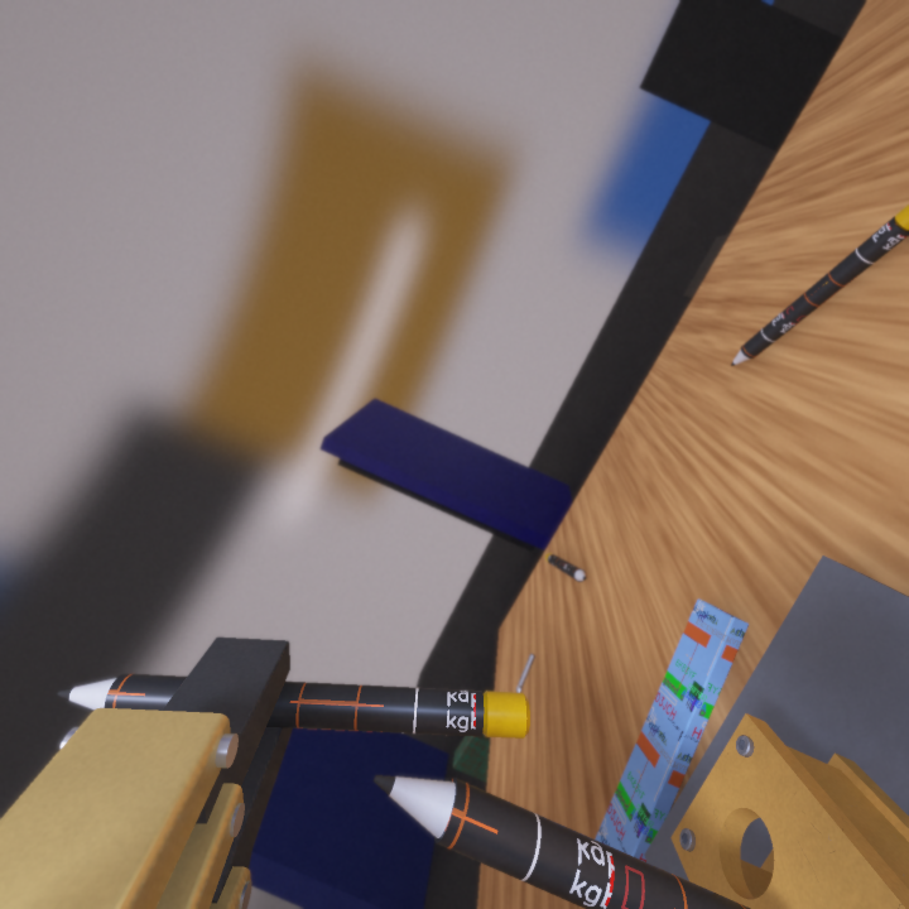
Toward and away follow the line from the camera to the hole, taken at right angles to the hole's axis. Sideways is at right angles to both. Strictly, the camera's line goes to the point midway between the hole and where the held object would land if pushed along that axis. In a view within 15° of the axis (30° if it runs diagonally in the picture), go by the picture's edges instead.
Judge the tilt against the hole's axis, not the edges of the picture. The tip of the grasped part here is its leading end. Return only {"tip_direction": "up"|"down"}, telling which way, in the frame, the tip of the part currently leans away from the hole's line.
{"tip_direction": "up"}
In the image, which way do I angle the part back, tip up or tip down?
Tip down
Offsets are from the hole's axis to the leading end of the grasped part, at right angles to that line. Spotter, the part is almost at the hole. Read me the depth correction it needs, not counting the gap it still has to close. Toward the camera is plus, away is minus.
+6.8 mm
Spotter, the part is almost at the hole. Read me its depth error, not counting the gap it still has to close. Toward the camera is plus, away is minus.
-6.8 mm
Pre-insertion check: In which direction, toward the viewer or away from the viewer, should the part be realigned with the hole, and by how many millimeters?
Toward the viewer, 6.8 mm
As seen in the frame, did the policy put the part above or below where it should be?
Above
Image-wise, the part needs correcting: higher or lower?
Lower
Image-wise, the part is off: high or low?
High
